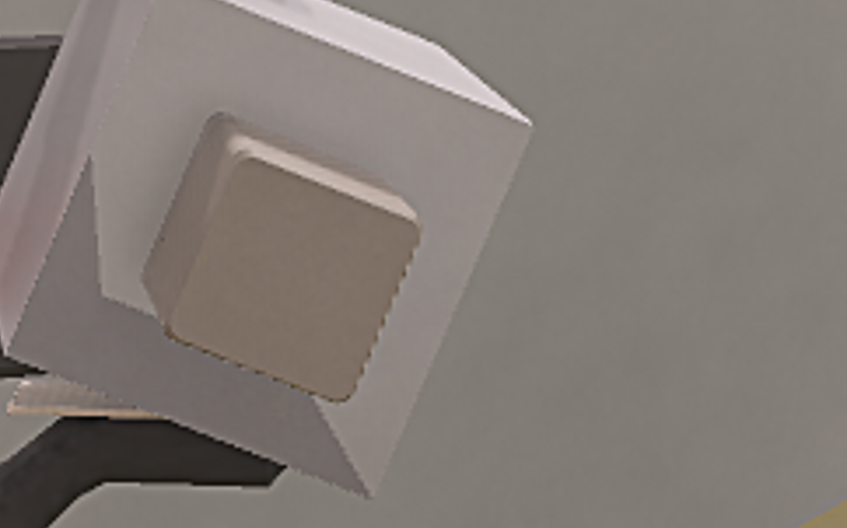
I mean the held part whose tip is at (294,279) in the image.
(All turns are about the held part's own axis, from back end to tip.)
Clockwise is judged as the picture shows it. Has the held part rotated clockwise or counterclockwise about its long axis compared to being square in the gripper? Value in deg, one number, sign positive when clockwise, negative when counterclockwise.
22

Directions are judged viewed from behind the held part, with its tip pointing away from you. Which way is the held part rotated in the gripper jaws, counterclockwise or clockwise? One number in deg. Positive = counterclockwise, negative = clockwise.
22

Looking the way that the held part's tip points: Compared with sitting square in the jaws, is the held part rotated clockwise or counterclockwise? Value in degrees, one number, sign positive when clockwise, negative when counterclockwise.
-22
